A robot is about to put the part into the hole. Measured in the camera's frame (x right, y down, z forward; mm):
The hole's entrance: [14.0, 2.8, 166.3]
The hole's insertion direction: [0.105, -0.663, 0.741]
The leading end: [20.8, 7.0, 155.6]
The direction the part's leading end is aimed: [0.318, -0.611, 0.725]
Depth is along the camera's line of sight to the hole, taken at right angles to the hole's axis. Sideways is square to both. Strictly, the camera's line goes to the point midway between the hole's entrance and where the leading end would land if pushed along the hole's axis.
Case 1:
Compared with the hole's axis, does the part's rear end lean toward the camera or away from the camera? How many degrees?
Toward, 2°
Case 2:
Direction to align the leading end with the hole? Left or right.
Left
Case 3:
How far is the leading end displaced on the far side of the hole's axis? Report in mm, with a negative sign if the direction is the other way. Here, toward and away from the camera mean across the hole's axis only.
-4
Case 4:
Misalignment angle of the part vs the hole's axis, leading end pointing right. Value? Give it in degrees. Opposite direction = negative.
12
